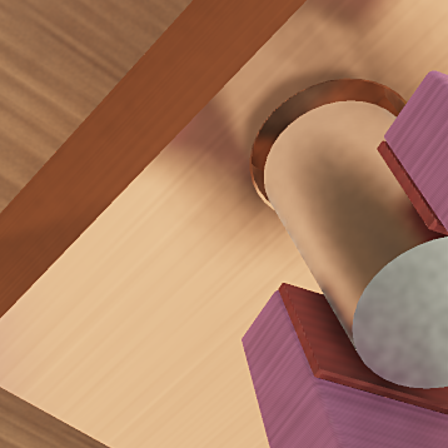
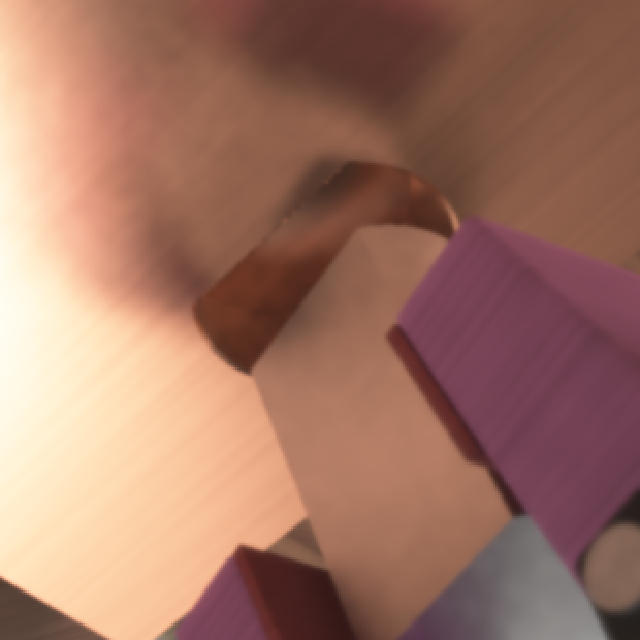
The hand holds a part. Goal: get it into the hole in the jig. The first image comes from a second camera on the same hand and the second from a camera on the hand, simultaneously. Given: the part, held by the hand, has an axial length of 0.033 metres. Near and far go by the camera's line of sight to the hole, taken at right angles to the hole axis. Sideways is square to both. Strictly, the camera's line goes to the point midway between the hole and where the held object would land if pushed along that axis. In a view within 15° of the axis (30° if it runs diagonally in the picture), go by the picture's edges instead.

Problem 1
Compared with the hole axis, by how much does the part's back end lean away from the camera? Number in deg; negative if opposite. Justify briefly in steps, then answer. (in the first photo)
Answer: Tip at (337, 168)
30 mm back along its center line: (435, 299)
If it were straight, that would be at (430, 313)
The difference has a component of 9.3 px towards the camera
At about 6.98 px/mm, that's 9.3 / 6.98 = 1.3 mm
Its back end leans asin(1.3 / 30) = 2° that way, so its tip points away from the camera
So: -2
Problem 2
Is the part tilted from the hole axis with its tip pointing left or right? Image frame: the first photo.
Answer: left
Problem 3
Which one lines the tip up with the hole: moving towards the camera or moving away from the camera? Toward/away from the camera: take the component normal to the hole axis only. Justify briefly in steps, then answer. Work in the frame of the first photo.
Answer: The first photo: tip at (337, 168), hole at (333, 153)
The second photo: tip at (359, 321), hole at (325, 278)
Let g be the gap along the axis, d the offset away from the first photo's camera, and s the offset to the right in the first photo
s ≈ -0.6 mm
In the first photo it looks 1.9 mm out along the axis: 0.59 g + 0.8 d = 1.9
In the second photo it looks 4.4 mm out along the axis: 0.62 g - 0.78 d + 0.03 s = 4.4
Solving: g = 5.2 mm, d = -1.5 mm
So: away
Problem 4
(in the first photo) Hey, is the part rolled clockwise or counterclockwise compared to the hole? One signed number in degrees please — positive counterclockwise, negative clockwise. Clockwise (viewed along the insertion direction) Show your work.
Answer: Across its tip, its midline runs from (302, 227) to (375, 105)
Matched to the hole, that would run from (286, 219) to (392, 114)
So it's rolled about 16° counterclockwise
So: 16
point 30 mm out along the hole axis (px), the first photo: (421, 289)
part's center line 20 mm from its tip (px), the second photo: (441, 486)
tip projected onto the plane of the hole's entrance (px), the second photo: (339, 286)
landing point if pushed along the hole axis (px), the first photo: (325, 148)
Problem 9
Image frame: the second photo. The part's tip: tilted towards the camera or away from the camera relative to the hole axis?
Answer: towards
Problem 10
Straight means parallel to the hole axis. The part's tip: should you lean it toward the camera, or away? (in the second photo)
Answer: away
